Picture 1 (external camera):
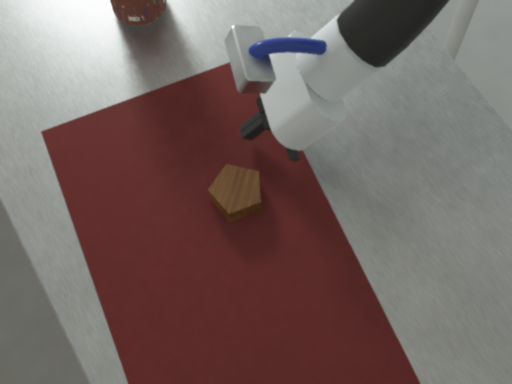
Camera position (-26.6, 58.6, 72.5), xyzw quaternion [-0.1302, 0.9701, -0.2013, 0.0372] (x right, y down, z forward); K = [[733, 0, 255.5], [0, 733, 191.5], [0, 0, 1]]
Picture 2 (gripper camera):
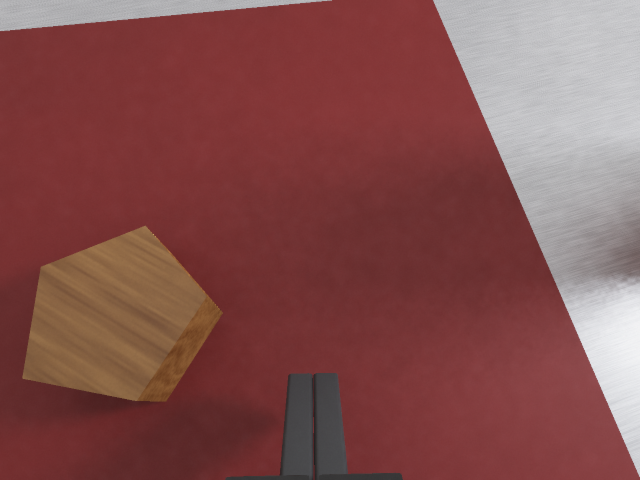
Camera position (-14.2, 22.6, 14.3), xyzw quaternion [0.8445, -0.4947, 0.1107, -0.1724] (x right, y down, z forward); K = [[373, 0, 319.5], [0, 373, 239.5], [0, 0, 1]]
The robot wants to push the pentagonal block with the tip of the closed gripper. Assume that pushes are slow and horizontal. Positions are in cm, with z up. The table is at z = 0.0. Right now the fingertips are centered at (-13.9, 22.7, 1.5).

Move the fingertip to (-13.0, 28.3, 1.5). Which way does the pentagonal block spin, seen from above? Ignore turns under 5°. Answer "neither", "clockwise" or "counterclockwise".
counterclockwise
